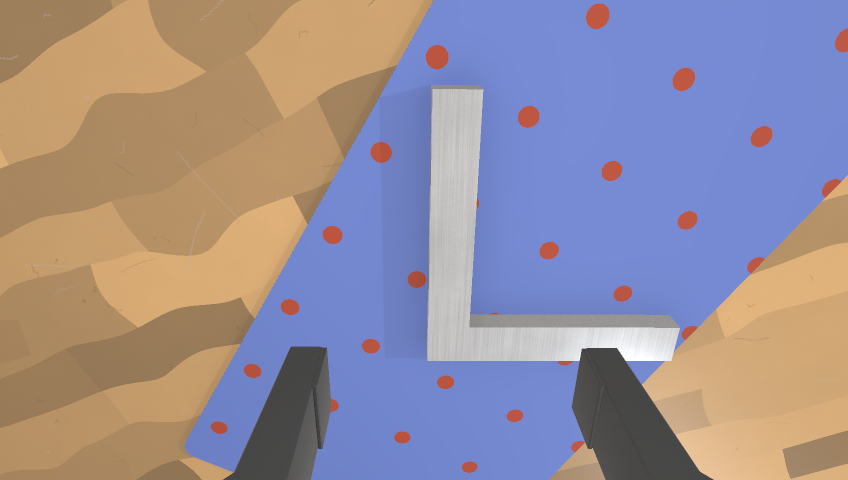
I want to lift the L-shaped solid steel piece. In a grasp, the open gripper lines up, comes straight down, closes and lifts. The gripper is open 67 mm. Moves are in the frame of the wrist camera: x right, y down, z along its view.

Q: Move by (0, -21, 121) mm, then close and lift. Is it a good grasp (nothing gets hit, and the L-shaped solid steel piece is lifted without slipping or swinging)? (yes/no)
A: yes

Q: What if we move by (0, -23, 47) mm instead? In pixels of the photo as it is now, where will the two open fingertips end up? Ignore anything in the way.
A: (353, 279) and (538, 280)

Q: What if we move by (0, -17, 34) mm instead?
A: (348, 299) and (546, 300)

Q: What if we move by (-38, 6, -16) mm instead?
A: (157, 421) and (438, 421)

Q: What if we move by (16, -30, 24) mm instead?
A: (394, 261) and (604, 262)
